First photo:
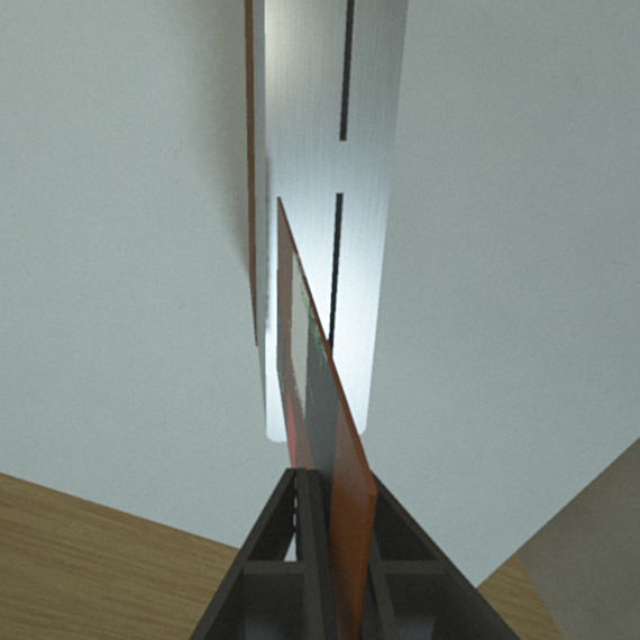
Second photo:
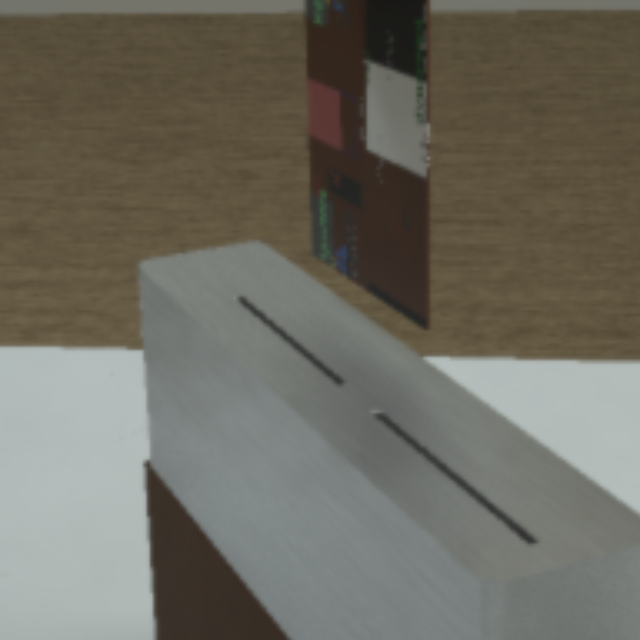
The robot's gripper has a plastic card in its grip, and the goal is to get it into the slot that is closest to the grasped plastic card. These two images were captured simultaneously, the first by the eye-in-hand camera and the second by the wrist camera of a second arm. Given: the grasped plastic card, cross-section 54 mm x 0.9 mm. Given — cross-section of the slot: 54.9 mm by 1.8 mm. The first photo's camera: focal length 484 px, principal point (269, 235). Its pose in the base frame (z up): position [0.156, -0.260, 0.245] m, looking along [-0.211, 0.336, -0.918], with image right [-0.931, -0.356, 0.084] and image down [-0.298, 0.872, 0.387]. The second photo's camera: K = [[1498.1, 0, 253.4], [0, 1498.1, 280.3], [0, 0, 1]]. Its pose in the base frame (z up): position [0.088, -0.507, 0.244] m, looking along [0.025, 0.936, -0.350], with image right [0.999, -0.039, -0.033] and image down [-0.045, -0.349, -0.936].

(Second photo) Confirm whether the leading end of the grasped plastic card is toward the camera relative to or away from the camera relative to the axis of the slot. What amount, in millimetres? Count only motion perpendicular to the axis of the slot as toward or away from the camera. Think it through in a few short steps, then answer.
The second photo: tip at (366, 290), slot at (286, 336)
The first photo: tip at (277, 288), slot at (334, 280)
Let g be the gap along the axis, d the offset away from the second photo's camera, and s the offset to the right in the second photo
s ≈ 17.6 mm
In the second photo it looks 9.7 mm out along the axis: 0.92 g + 0.39 d - 0.01 s = 9.7
In the first photo it looks -15.3 mm across the axis (right is positive): -0.76 d - 0.65 s = -15.3
Solving: g = 8.6 mm, d = 5.1 mm
So: Away, 5.1 mm
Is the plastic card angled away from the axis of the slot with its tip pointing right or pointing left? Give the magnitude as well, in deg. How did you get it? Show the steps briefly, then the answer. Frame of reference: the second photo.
Tip at (366, 290)
50 mm back along its center line: (363, 63)
If it were straight, that would be at (365, 64)
The difference has a component of 1.5 px left
At about 4.85 px/mm, that's 1.5 / 4.85 = 0.3 mm
Its tail end leans asin(0.3 / 50) = 0° that way
So: 0°
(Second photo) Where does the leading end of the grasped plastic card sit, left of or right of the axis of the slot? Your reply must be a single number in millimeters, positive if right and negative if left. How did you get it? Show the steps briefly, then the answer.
Tip at (366, 290), slot at (286, 336)
Gap along the axis ≈ 8.6 mm
Pushed straight in, it lands at (366, 326)
Its miss has a component of 80.4 px right
Scale that way ≈ 4.58 px/mm
Offset = 80.4 / 4.58 = 17.6 mm
So: 17.6
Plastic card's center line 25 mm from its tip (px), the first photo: (288, 342)
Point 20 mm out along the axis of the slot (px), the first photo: (350, 316)
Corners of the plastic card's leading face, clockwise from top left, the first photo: (276, 201), (280, 201), (278, 363), (275, 363)
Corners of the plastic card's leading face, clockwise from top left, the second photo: (314, 257), (318, 256), (426, 328), (422, 329)
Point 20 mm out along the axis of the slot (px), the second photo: (284, 250)
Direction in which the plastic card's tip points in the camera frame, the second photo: [0.04, 0.94, 0.34]
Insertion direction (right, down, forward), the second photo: [0.03, 0.94, 0.35]
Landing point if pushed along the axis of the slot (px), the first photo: (274, 274)
